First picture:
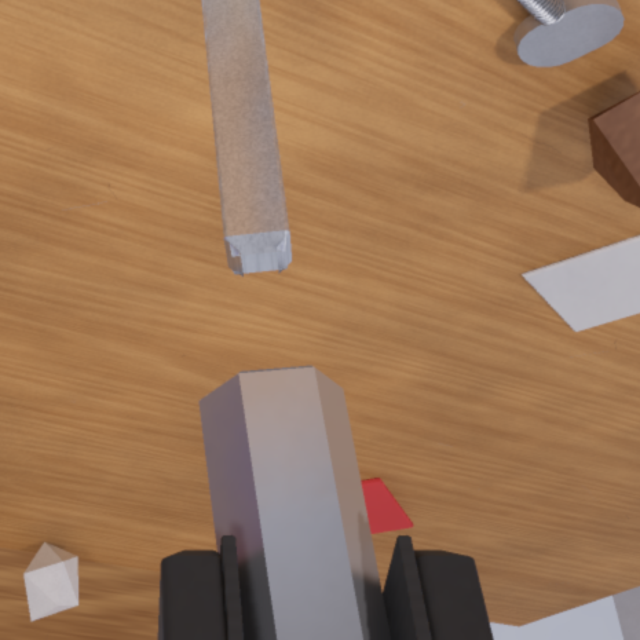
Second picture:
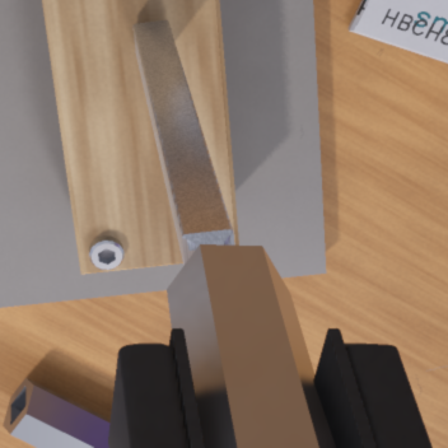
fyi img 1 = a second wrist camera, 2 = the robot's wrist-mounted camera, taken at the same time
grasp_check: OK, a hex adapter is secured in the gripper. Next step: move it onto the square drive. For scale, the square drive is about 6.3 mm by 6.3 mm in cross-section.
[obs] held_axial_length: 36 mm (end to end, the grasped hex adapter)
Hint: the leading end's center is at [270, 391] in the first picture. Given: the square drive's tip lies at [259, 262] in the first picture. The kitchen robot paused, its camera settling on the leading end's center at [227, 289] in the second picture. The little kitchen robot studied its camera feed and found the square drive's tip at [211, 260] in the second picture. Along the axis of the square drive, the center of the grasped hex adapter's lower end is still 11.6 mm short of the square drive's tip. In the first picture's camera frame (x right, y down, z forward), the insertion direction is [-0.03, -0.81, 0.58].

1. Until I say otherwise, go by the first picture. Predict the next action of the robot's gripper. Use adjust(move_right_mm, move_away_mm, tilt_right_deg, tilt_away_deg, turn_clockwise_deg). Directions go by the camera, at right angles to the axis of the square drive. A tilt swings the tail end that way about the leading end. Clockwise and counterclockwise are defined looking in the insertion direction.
adjust(0.3, -4.2, -3, -3, 23)

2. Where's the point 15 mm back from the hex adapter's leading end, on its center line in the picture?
[295, 553]

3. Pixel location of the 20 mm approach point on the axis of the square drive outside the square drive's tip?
[282, 460]

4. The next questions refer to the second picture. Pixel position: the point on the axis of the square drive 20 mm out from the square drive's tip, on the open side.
[240, 370]

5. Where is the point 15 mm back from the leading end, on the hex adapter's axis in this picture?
[246, 375]

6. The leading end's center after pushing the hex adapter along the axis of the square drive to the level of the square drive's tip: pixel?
[211, 231]

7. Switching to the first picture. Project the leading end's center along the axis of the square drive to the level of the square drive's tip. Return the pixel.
[258, 284]
